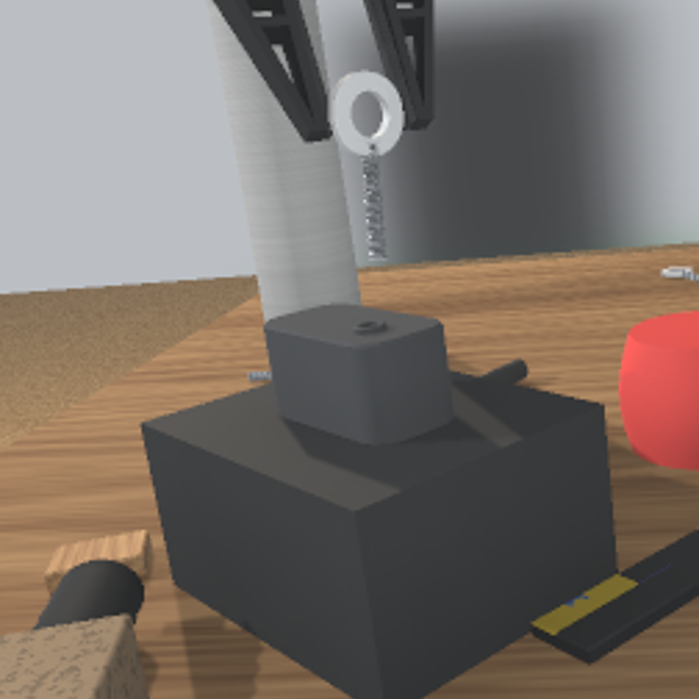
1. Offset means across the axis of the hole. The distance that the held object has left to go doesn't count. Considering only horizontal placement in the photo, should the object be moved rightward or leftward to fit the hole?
It should be moved leftward.
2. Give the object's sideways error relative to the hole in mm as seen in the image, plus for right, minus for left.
+3.9 mm
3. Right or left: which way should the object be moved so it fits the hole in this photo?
left
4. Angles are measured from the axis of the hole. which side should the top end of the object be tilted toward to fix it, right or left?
left
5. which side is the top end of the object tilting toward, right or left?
right
